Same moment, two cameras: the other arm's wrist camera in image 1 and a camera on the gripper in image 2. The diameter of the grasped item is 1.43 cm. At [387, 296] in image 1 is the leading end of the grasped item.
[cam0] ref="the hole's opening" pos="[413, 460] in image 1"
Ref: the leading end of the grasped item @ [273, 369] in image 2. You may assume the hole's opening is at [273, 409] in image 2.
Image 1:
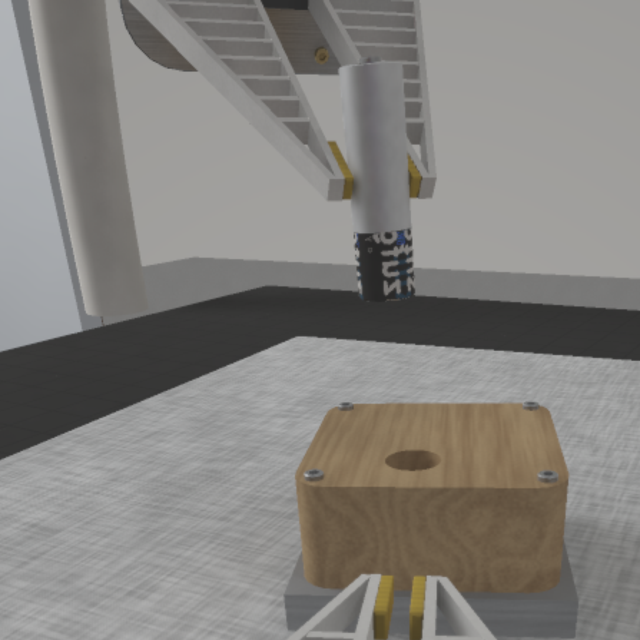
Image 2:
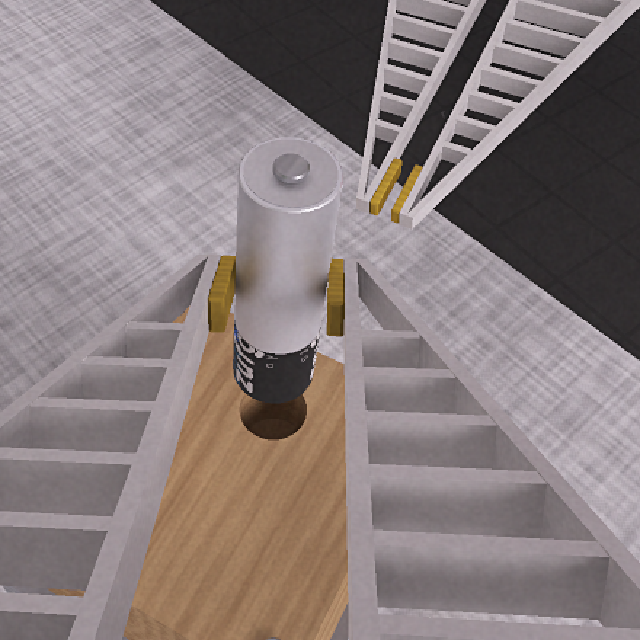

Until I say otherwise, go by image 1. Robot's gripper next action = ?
Tilt the grasped item's rear end 2.5° right, pivoting on its leading end. Move the grasped item 6 mm right and 13 mm closer to the camera. Then guide it straight in.
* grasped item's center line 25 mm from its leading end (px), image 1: [379, 188]
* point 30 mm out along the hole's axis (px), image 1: [411, 345]
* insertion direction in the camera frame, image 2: [0.01, 0.66, 0.76]
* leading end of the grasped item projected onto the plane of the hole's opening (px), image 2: [272, 469]
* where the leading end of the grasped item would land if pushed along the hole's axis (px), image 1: [391, 443]
